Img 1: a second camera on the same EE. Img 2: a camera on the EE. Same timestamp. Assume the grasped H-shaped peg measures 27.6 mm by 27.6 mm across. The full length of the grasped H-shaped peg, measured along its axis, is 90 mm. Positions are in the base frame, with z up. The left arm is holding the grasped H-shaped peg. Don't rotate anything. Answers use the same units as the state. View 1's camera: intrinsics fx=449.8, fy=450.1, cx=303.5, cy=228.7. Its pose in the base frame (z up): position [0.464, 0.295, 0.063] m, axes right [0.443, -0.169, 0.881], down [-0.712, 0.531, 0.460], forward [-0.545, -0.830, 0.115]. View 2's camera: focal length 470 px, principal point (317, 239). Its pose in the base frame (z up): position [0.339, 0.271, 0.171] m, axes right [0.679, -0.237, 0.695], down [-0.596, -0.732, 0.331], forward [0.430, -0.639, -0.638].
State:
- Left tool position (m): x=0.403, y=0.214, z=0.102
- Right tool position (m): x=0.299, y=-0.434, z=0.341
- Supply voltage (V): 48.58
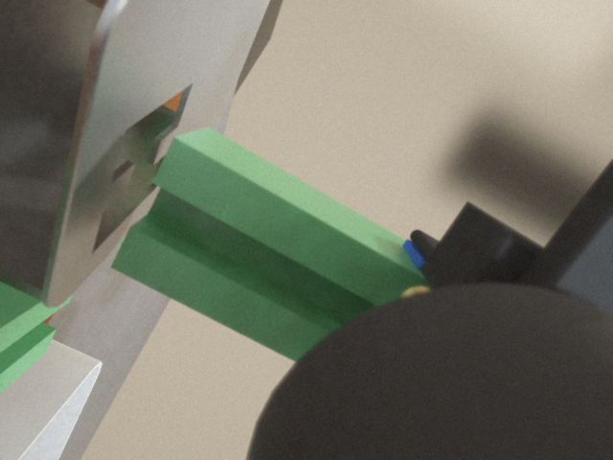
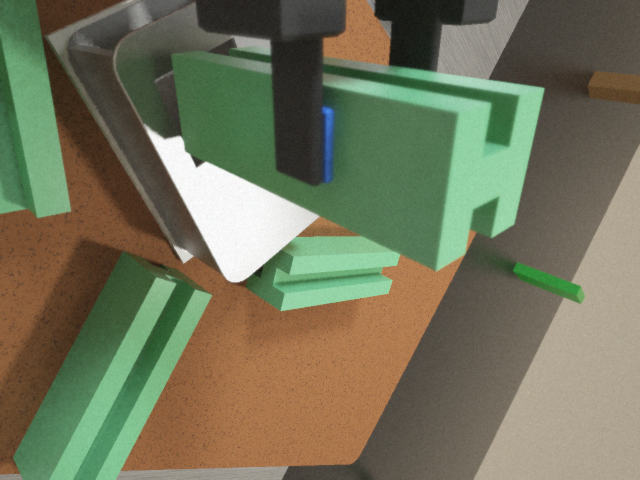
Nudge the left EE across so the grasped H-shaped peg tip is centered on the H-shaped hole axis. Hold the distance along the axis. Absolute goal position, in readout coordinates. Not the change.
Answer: x=0.404, y=0.211, z=0.102
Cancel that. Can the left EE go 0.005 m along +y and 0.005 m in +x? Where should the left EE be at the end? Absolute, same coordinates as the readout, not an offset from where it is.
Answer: x=0.408, y=0.219, z=0.102
